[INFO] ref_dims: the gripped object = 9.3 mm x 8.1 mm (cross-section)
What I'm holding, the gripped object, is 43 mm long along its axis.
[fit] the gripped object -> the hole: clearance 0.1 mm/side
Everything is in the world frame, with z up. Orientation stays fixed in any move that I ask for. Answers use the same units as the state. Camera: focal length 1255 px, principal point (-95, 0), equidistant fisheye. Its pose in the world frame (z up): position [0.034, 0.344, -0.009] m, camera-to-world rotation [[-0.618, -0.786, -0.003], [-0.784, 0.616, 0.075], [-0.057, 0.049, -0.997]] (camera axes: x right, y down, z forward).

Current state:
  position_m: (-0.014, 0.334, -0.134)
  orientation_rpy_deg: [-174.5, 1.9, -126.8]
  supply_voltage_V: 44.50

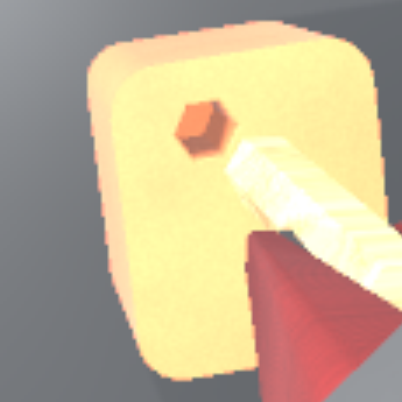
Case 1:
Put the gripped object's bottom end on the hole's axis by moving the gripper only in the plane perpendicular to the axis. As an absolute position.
(-0.015, 0.335, -0.134)
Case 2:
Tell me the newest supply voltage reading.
44.50 V
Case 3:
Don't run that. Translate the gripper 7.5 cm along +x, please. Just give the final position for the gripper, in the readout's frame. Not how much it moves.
(0.061, 0.334, -0.134)
